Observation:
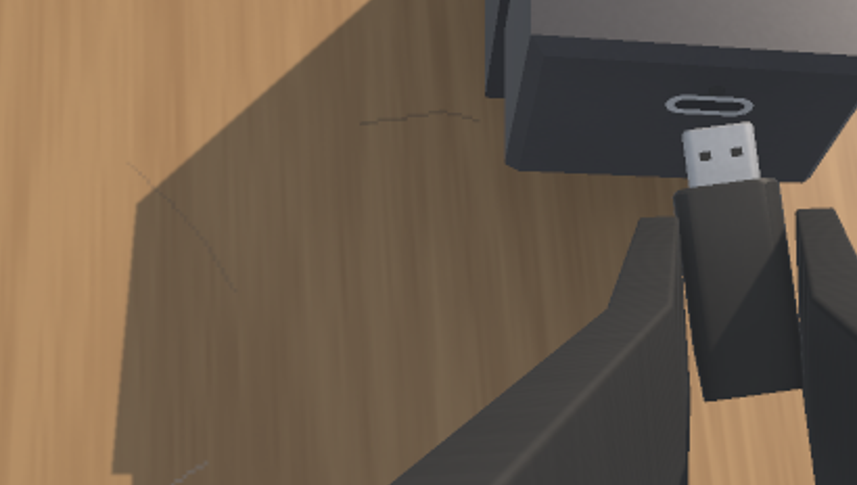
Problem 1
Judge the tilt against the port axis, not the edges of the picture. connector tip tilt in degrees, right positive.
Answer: -5

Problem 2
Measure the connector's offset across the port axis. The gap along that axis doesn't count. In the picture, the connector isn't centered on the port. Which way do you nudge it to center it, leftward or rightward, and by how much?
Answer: Leftward, 0.8 mm

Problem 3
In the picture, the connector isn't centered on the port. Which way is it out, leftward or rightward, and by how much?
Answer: Rightward, 0.8 mm

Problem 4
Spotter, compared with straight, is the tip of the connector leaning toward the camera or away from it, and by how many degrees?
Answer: Toward the camera, 16°

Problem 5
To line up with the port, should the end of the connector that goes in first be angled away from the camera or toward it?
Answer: away

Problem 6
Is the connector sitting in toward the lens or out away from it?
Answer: in
